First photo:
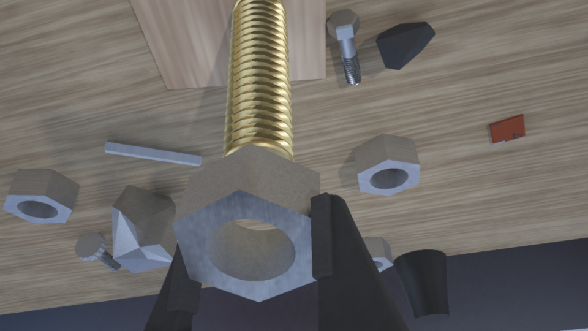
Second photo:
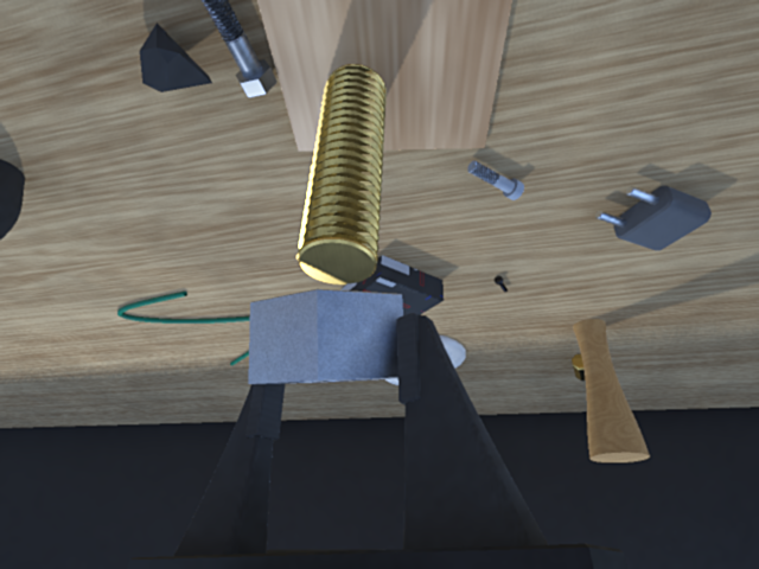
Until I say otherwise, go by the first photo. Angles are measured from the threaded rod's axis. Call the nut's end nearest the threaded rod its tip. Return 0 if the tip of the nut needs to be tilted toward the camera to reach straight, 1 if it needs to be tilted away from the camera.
0
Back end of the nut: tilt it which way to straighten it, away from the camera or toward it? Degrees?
Away from the camera, 18°
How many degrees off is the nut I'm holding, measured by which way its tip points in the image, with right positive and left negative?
6°
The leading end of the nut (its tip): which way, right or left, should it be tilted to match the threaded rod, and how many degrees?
Left, 6°
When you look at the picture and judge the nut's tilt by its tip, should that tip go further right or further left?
The tip should go further left.
